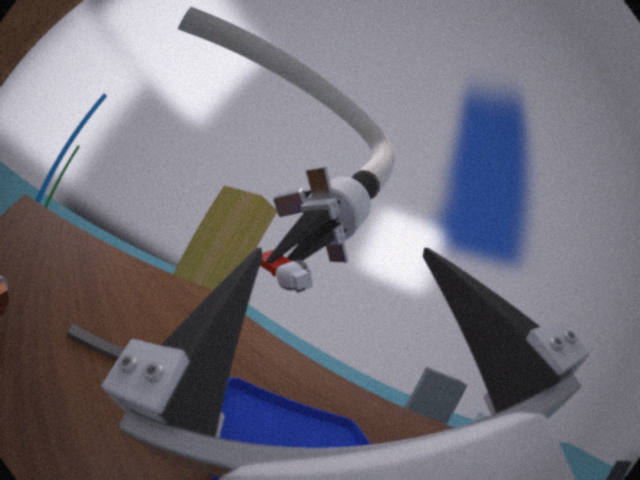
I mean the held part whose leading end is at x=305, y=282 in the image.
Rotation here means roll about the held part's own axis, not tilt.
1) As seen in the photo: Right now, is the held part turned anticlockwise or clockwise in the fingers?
clockwise
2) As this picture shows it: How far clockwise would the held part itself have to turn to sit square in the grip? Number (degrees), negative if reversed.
-10
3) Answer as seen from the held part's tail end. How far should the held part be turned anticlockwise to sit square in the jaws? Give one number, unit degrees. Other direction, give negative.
-10
